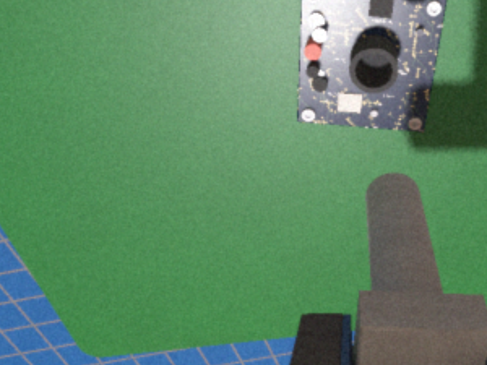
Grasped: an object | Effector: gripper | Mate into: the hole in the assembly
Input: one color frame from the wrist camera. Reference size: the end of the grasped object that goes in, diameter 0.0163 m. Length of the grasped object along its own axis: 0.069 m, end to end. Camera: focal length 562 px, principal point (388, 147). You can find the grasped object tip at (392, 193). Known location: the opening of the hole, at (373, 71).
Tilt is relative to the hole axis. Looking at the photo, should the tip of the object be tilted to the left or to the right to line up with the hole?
To the right.
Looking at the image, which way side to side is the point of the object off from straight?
Left
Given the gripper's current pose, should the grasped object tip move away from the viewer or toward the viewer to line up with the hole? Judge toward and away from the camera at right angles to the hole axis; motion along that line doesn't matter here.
away
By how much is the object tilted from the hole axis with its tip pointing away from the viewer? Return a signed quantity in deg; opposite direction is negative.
6
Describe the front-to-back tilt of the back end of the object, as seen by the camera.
Leaning toward the camera
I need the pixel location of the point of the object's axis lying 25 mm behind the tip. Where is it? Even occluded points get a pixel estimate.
(399, 242)
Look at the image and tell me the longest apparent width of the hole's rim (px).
38
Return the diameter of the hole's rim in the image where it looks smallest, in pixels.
34
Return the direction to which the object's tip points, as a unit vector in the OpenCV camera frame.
[-0.07, -0.44, 0.89]
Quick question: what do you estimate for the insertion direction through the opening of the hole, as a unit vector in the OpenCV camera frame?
[-0.03, -0.54, 0.84]
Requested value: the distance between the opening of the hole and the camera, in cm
24.8 cm
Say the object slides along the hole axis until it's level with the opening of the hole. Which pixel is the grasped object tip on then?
(384, 68)
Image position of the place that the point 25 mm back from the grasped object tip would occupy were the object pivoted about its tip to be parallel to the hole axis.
(396, 250)
